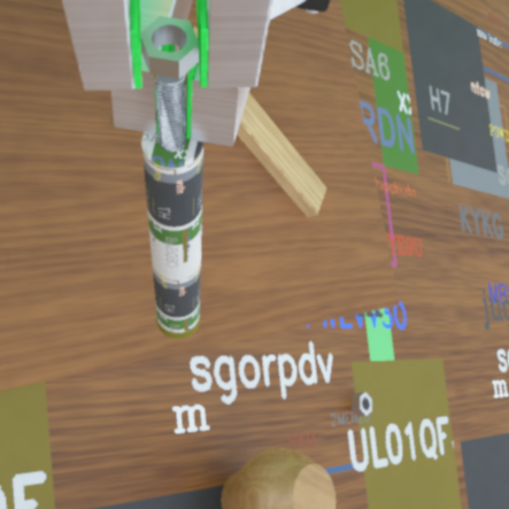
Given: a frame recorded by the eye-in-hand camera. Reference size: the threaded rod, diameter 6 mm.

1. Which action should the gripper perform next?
It's lined up and straight, so push it straight on.
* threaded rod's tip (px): (170,72)
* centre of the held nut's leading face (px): (170,57)
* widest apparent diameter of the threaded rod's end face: 30 px
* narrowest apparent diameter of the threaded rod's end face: 24 px
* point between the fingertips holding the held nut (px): (169,49)
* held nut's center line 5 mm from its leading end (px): (169,38)
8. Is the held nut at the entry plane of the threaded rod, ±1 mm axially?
no
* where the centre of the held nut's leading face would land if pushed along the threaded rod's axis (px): (170,72)
